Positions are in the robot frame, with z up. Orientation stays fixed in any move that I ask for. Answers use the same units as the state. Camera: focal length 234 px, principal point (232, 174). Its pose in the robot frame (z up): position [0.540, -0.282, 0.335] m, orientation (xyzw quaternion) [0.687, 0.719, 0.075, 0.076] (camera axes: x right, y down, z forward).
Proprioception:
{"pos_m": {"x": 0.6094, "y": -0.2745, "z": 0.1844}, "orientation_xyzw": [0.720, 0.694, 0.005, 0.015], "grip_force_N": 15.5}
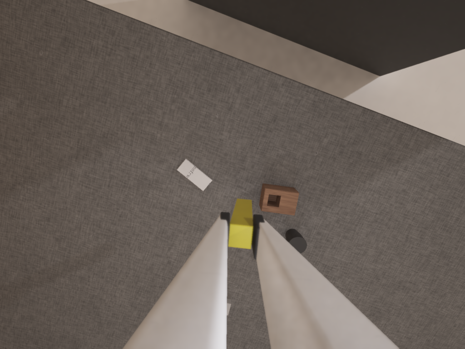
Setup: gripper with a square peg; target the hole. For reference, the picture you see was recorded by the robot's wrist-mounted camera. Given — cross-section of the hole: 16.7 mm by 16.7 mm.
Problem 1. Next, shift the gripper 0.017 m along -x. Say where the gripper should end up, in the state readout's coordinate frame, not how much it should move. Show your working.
Now at {"x": 0.6094, "y": -0.2745, "z": 0.1844}
Move by {"x": -0.0170, "y": 0.0000, "z": 0.0000}
x: 0.6094 - 0.0170 = 0.5924
y: -0.2745 + 0.0000 = -0.2745
z: 0.1844 + 0.0000 = 0.1844
Answer: {"x": 0.5924, "y": -0.2745, "z": 0.1844}
